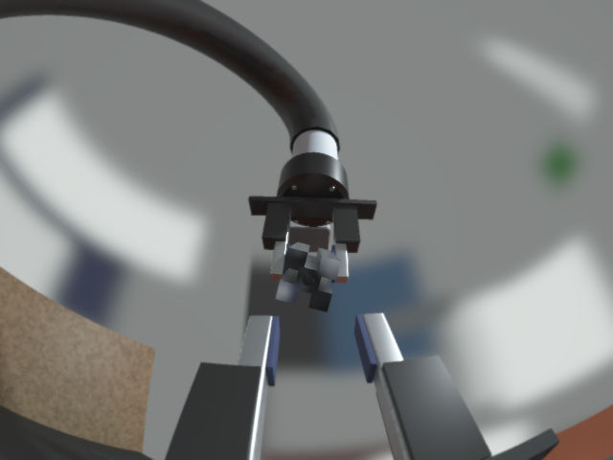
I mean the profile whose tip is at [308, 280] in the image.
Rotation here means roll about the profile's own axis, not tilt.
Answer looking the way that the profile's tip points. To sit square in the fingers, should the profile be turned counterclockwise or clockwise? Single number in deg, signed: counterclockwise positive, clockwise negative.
-12.7

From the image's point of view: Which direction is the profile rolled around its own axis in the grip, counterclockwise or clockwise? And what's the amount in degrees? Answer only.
Clockwise, 12.7°

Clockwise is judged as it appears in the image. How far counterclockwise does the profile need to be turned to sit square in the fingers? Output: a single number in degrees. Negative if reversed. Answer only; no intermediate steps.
12.7

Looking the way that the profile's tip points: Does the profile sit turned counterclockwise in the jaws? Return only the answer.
Yes
